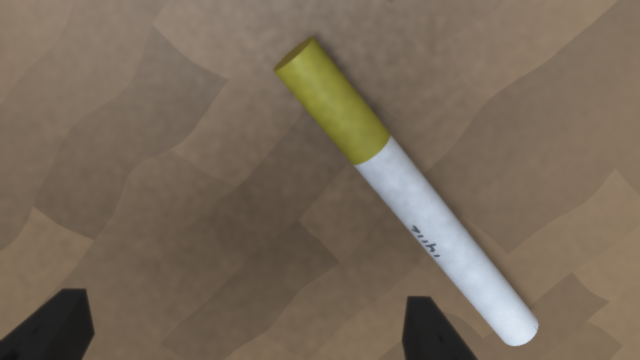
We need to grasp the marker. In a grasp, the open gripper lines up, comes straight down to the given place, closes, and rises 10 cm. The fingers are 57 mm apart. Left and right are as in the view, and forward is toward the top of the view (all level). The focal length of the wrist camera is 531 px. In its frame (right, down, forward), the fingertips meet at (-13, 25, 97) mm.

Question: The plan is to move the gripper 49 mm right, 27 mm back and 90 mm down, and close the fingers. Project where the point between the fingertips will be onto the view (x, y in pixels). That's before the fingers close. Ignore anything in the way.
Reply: (419, 204)

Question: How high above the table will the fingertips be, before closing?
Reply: 5 mm

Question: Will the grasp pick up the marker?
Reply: Yes.

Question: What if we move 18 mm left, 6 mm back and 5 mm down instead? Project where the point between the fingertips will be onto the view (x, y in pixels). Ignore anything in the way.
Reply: (160, 320)

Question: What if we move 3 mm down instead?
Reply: (250, 304)
